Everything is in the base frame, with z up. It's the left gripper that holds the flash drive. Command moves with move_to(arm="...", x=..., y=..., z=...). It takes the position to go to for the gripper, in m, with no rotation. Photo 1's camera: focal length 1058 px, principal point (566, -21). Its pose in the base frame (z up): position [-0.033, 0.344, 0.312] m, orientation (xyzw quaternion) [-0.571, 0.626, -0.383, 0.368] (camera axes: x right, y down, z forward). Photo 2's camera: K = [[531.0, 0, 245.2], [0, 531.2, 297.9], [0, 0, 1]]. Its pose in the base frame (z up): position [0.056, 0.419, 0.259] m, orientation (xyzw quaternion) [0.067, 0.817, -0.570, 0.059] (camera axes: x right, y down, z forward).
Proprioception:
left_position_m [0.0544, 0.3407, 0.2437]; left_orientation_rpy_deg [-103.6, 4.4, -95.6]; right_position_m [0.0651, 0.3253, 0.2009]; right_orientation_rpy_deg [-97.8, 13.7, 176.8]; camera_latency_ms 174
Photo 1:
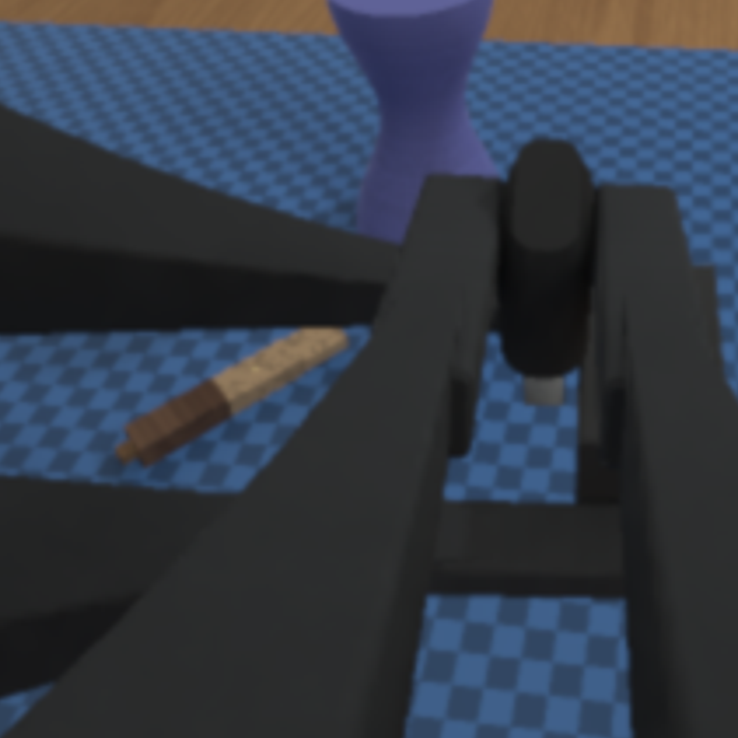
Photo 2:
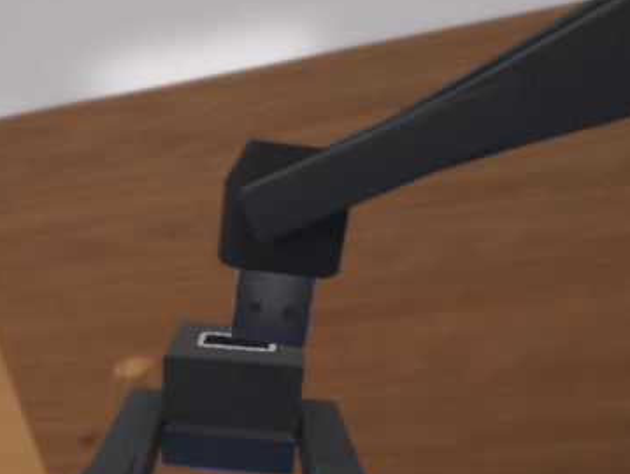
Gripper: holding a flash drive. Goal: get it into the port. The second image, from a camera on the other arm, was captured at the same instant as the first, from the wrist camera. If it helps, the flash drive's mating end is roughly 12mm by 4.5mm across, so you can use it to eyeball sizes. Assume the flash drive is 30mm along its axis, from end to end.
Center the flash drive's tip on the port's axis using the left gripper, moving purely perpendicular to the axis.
move_to(arm="left", x=0.0585, y=0.3277, z=0.2444)
